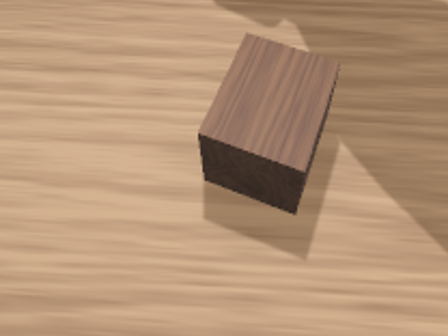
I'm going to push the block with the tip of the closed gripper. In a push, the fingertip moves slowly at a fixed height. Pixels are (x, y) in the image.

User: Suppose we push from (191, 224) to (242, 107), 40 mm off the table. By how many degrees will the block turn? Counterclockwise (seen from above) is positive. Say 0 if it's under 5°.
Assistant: -21
